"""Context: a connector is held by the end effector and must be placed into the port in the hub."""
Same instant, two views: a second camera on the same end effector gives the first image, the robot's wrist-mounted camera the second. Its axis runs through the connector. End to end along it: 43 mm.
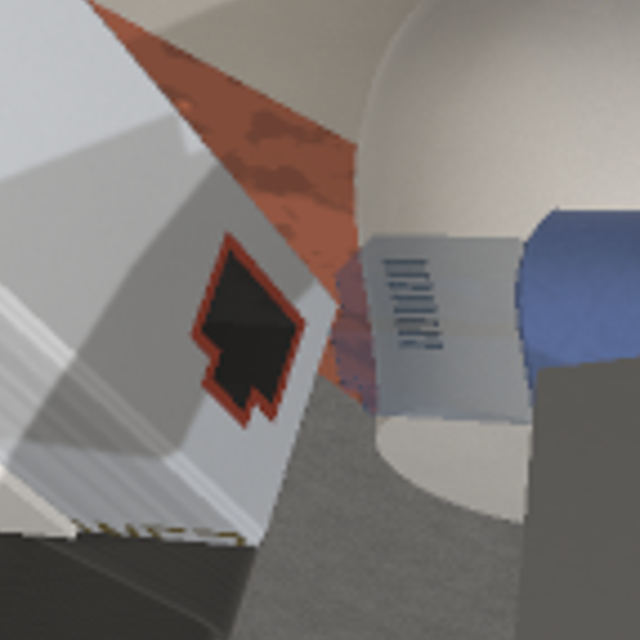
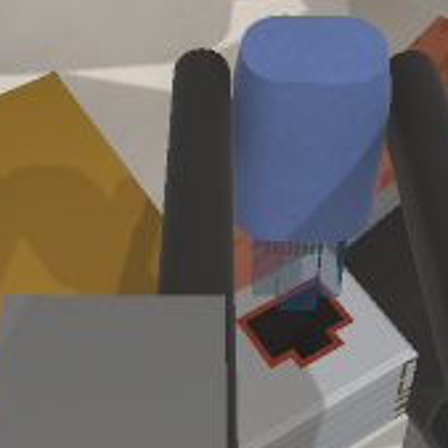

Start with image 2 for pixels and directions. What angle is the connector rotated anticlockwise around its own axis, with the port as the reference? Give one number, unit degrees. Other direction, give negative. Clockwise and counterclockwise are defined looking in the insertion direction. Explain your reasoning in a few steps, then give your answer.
Across its tip, its midline runs from (250, 275) to (337, 276)
Matched to the port, that would run from (258, 295) to (329, 257)
So it's rolled about 33° clockwise
=> -33
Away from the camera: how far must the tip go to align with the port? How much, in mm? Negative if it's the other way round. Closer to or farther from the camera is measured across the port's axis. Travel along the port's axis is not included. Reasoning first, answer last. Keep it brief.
Image 2: tip at (294, 276), port at (294, 320)
Image 1: tip at (367, 323), port at (250, 328)
Let g be the gap along the axis, d the offset away from image 2's camera, and s the offset to the right in image 2
s ≈ -0.6 mm
In image 2 it looks 5.8 mm out along the axis: 0.55 g + 0.84 d = 5.8
In image 1 it looks 8.5 mm out along the axis: 0.85 g + 0.48 d + 0.21 s = 8.5
Solving: g = 9.9 mm, d = 0.4 mm
=> -0.4
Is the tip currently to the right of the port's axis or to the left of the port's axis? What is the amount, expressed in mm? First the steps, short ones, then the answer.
Tip at (294, 276), port at (294, 320)
Gap along the axis ≈ 9.7 mm
Pushed straight in, it lands at (290, 316)
Its miss has a component of 4.4 px to the left
Scale that way ≈ 7.22 px/mm
Offset = 4.4 / 7.22 = 0.6 mm
=> 0.6 mm left
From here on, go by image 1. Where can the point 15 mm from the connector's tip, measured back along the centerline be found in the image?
(554, 332)
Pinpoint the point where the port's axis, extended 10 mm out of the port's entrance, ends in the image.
(368, 334)
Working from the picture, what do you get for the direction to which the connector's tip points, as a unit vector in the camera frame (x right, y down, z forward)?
[-0.93, -0.02, 0.36]
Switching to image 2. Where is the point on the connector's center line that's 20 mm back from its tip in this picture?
(302, 181)
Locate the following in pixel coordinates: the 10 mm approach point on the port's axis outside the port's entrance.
(298, 278)
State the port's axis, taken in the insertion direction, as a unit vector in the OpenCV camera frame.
[-0.01, 0.71, 0.70]
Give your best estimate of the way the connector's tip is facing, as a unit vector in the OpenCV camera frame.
[-0.01, 0.71, 0.70]
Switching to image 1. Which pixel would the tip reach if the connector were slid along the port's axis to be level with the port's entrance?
(253, 318)
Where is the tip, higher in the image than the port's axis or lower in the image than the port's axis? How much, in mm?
0.8 mm higher
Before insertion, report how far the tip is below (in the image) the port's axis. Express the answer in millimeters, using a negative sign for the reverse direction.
-0.8
